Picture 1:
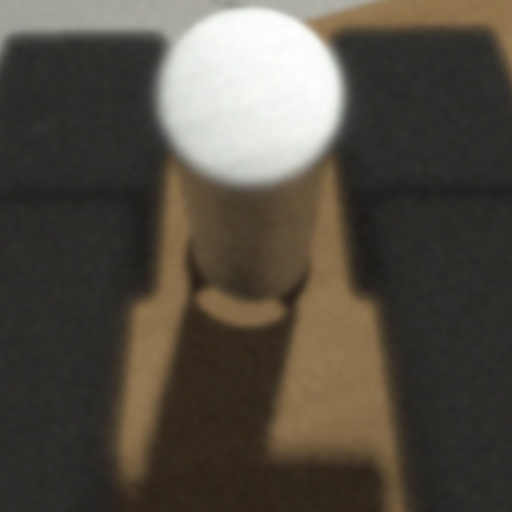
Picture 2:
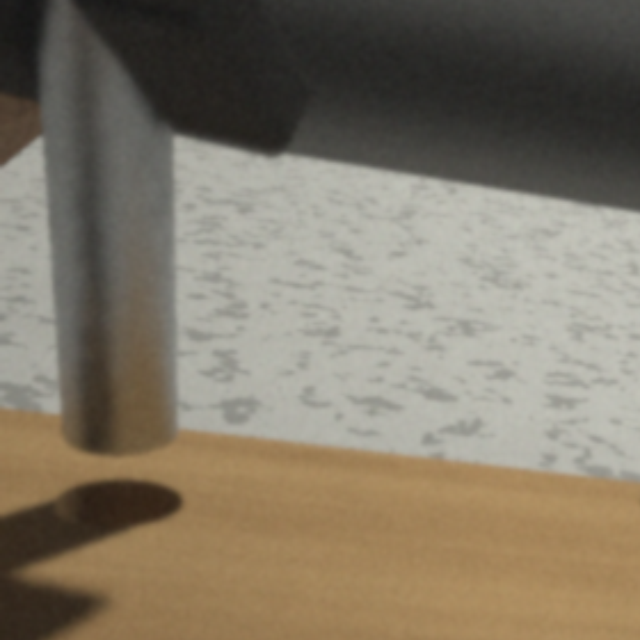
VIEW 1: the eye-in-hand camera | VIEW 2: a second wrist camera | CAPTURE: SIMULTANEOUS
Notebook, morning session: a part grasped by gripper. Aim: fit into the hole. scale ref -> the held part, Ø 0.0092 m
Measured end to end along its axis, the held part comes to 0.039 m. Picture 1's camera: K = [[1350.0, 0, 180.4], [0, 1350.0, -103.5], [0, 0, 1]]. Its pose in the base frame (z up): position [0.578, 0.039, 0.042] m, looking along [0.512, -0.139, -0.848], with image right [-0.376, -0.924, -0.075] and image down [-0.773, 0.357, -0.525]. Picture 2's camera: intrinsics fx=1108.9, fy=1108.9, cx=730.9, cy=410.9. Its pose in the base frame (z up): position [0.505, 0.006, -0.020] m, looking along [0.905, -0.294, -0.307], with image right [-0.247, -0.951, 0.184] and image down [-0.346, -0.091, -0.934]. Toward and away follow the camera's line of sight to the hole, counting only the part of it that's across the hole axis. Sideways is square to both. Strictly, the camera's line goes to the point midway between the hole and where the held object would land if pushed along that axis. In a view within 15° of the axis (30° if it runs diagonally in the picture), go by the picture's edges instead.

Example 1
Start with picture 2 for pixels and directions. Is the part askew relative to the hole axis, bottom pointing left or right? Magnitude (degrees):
Right, 2.6°
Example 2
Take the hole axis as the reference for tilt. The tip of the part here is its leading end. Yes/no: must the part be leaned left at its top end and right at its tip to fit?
no
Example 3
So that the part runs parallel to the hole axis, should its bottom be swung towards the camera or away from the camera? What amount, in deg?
Towards, 6.1°
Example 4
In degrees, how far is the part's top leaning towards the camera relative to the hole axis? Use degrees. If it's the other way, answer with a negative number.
+6.1
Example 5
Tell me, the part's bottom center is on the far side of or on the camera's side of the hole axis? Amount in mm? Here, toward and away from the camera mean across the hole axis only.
Camera's side, 1.0 mm
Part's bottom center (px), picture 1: [252, 242]
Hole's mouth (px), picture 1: [247, 260]
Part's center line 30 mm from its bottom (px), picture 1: [250, 140]
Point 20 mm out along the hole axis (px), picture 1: [238, 176]
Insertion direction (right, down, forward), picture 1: [0.08, 0.52, 0.85]
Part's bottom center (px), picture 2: [121, 431]
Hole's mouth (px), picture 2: [119, 502]
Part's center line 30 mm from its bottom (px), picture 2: [107, 96]
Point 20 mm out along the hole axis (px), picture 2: [123, 294]
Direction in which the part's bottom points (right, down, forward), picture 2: [-0.19, 0.89, 0.41]
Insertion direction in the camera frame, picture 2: [-0.18, 0.93, 0.31]
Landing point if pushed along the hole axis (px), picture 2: [120, 506]
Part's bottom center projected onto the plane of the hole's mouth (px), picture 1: [255, 270]
